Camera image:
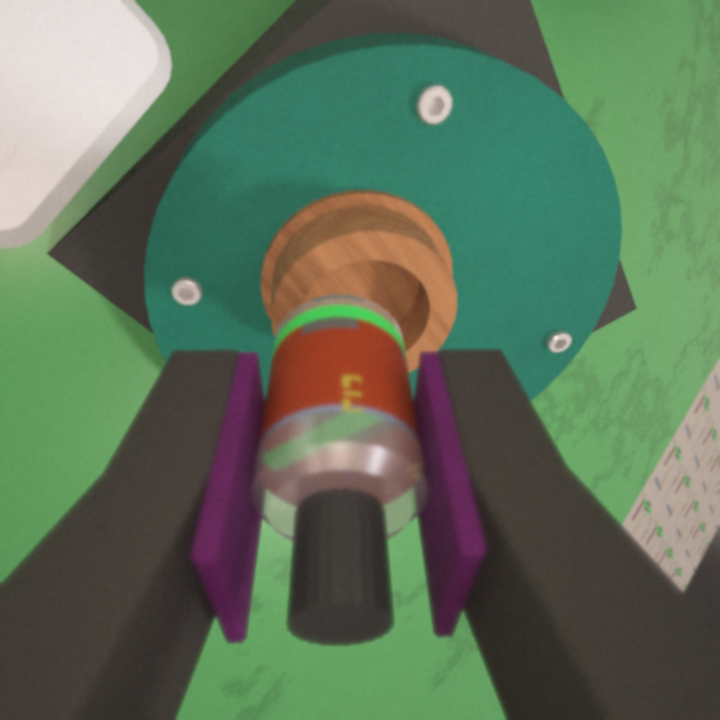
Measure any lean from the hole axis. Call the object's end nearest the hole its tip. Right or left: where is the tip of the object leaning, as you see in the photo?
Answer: right
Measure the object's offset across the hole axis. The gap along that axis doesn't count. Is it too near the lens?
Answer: Yes
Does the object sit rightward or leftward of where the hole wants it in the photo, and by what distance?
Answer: Leftward, 5.2 mm
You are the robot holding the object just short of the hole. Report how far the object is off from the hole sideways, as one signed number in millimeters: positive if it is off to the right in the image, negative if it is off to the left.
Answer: -5.2 mm
